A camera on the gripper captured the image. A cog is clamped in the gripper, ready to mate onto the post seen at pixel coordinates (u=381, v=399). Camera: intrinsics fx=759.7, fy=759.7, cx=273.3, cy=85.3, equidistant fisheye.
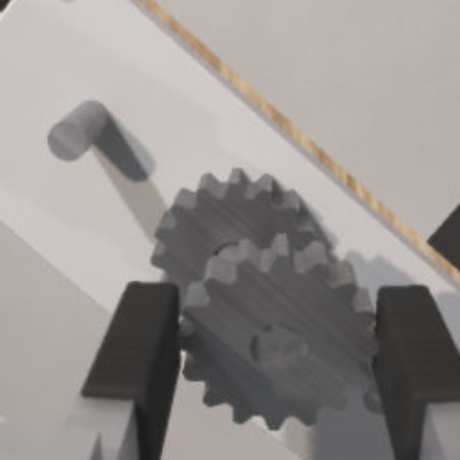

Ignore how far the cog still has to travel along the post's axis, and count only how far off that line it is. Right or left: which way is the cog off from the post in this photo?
It's off to the left.

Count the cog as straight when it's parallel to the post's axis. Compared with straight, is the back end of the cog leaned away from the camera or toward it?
Toward the camera

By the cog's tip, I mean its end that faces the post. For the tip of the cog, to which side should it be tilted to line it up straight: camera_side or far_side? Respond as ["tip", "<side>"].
["tip", "camera_side"]

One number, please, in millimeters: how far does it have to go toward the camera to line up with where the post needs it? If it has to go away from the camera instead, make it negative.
-24.5 mm

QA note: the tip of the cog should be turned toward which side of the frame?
Right

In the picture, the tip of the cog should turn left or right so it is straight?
right

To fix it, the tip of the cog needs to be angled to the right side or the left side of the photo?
It needs to be angled to the right side.
